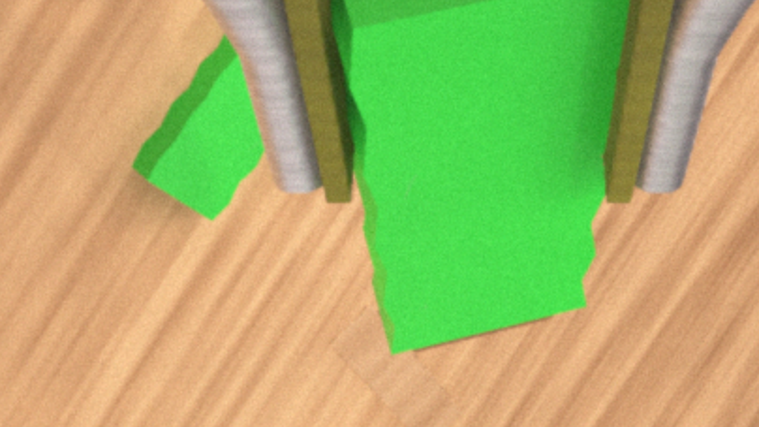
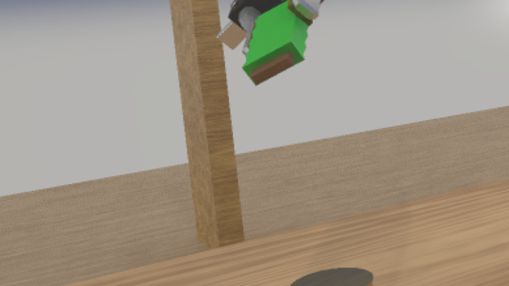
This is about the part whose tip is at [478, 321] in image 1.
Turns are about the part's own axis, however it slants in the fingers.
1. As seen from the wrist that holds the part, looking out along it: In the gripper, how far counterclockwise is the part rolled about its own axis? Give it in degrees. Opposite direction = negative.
16
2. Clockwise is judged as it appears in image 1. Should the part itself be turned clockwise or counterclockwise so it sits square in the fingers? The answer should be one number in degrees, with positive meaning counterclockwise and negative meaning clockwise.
-16
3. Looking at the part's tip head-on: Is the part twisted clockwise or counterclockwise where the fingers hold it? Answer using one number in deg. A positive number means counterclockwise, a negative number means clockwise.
-16
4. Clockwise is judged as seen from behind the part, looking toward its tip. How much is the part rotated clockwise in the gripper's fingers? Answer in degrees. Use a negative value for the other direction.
-16
